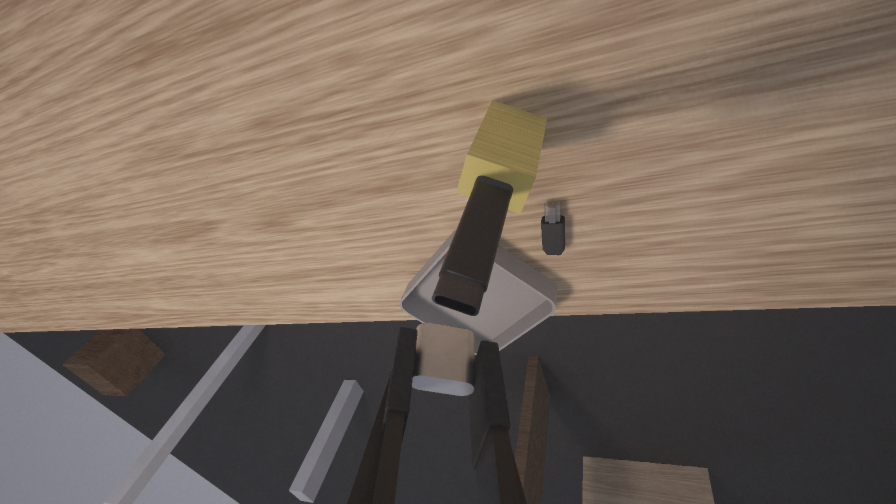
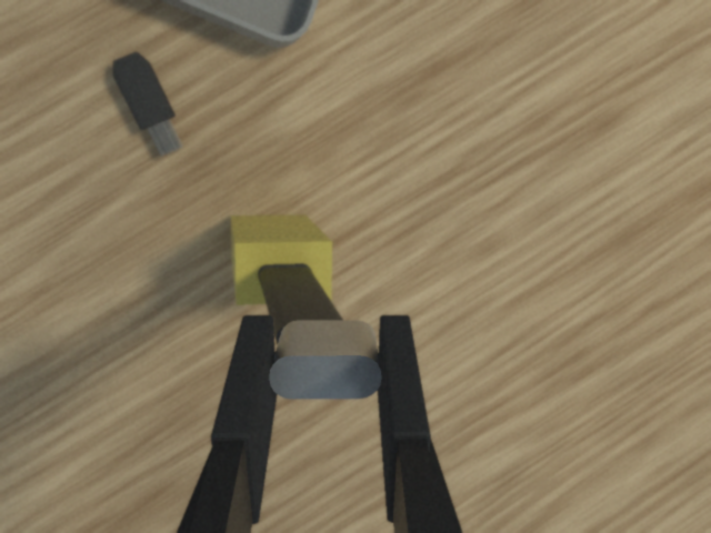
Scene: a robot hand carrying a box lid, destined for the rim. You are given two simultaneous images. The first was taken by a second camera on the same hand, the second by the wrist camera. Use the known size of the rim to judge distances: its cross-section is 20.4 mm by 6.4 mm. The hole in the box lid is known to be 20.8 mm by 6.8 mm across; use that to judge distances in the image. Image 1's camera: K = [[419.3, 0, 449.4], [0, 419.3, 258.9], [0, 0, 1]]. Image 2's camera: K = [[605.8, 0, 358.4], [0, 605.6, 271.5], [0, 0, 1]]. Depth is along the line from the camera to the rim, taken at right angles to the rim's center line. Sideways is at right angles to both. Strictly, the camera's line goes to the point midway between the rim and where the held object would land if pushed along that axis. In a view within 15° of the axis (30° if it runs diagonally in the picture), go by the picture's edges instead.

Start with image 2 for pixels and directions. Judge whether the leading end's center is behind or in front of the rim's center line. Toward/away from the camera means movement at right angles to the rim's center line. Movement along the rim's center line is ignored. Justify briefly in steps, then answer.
Image 2: leading end at [328, 338], rim at [321, 354]
Image 1: leading end at [445, 333], rim at [455, 305]
Let g be the gap along the axis, d the offset away from image 2's camera, and s the offset to the right in image 2
s ≈ 3.3 mm
In image 2 it looks -2.8 mm out along the axis: 0.39 g + 0.92 d - 0.02 s = -2.8
In image 1 it looks 12.0 mm out along the axis: 0.76 g - 0.6 d + 0.26 s = 12.0
Solving: g = 9.2 mm, d = -6.9 mm
Answer: In front
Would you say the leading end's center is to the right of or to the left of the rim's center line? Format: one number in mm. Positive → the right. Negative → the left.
3.3
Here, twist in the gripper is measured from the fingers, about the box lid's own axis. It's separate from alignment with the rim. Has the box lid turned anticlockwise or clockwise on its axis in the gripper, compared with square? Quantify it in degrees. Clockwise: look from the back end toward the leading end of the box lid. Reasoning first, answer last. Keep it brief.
Across its leading end, its midline runs from [280, 339] to [375, 338]
Square in the fingers, that would run from [280, 339] to [375, 338]
So it's rolled about 0°
Answer: 0°
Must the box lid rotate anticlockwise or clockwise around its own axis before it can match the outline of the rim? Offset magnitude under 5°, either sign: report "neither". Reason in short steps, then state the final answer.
Across its leading end, its midline runs from [280, 339] to [375, 338]
Matched to the rim, that would run from [280, 338] to [375, 339]
So it's rolled about 1° anticlockwise
Answer: neither
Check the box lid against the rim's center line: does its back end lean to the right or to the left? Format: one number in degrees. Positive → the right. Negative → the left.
-11
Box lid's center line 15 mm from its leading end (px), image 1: [443, 364]
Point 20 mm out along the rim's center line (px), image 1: [442, 343]
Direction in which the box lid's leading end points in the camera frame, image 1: [0.05, -0.68, 0.73]
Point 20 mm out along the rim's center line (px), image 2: [335, 383]
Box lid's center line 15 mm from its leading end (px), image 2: [326, 361]
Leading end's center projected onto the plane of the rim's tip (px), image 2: [322, 327]
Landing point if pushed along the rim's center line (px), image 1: [451, 316]
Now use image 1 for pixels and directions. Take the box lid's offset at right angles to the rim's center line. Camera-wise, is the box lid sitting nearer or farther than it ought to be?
farther
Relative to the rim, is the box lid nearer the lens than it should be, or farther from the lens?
Farther
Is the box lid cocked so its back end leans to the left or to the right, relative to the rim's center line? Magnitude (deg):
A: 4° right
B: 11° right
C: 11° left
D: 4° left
B
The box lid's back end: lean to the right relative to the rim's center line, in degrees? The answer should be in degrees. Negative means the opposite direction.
11
